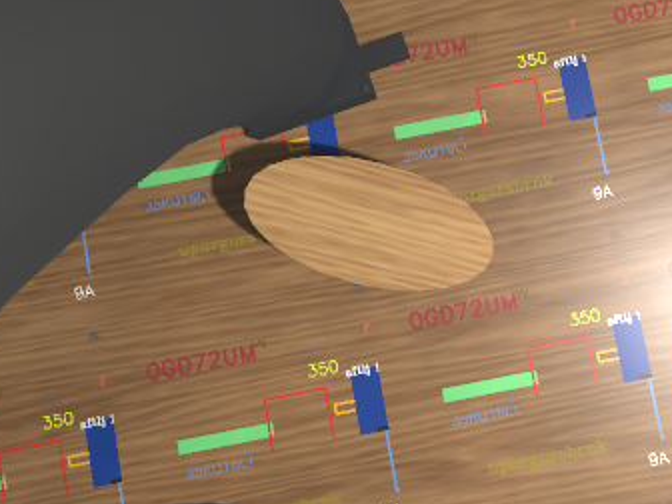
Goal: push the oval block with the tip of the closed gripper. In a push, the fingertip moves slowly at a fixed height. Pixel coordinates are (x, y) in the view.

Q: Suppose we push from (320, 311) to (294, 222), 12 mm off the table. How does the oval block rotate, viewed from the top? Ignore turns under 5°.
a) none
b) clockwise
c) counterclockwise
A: b
